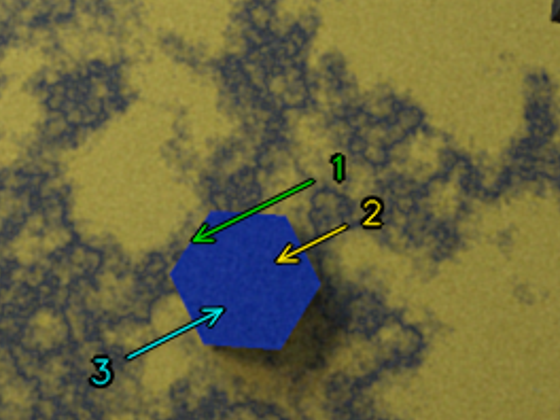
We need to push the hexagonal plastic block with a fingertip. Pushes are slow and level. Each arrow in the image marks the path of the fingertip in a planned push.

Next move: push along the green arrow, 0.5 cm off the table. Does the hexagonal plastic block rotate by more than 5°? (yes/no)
yes
